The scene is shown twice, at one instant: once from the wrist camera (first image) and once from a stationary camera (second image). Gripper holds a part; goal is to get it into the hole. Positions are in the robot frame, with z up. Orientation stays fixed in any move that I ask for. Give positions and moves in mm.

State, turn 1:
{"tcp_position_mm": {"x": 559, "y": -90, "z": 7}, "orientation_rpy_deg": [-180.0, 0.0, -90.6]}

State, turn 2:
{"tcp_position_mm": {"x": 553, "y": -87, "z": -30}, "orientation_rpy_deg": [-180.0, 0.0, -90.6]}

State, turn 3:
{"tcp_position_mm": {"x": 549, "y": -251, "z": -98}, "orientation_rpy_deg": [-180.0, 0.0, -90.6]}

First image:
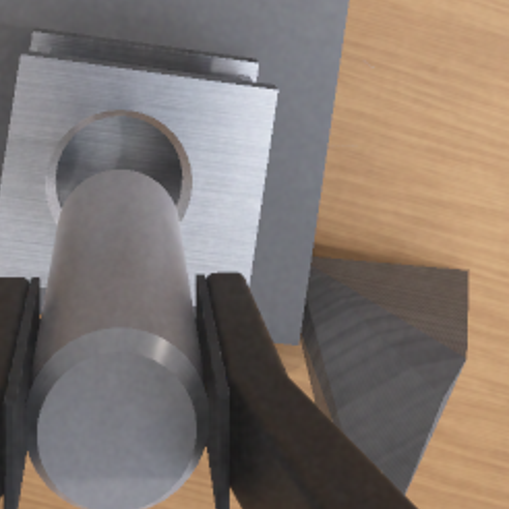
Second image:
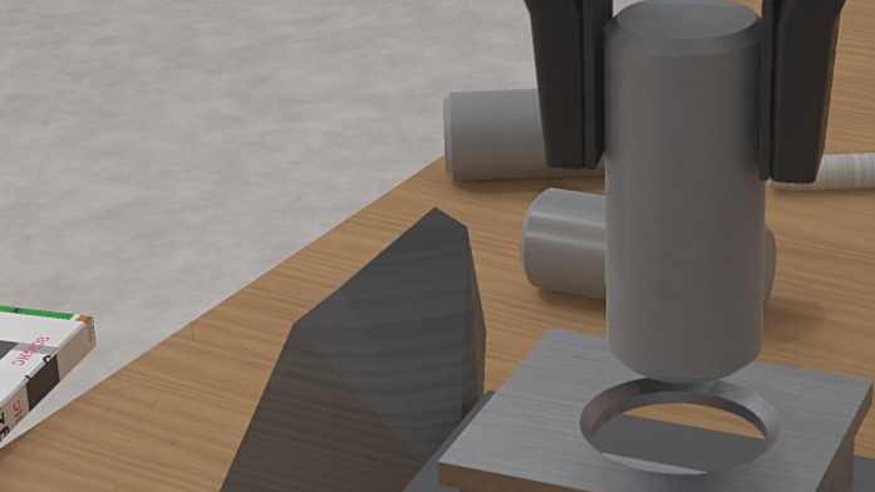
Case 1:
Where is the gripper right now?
{"x": 549, "y": -251, "z": -98}
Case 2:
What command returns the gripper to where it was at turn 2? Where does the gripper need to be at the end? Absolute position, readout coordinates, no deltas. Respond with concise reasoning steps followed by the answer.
Now at {"x": 549, "y": -251, "z": -98}
Move by {"x": 4, "y": 164, "z": 68}
x: 549 + 4 = 553
y: -251 + 164 = -87
z: -98 + 68 = -30
So: {"x": 553, "y": -87, "z": -30}
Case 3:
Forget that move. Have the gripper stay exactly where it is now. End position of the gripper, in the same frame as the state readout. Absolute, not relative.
{"x": 549, "y": -251, "z": -98}
